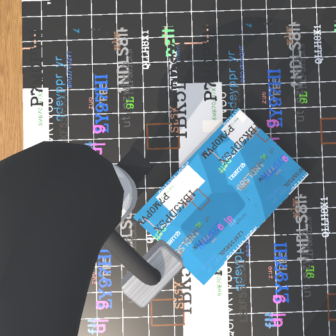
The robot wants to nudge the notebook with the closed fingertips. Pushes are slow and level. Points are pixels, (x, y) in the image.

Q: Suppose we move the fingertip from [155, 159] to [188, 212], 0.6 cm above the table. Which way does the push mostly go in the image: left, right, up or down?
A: down

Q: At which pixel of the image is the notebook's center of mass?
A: [221, 195]

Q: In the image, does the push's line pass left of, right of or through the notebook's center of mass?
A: Left of it

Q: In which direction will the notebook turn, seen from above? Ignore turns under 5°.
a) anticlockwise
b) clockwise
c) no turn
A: a
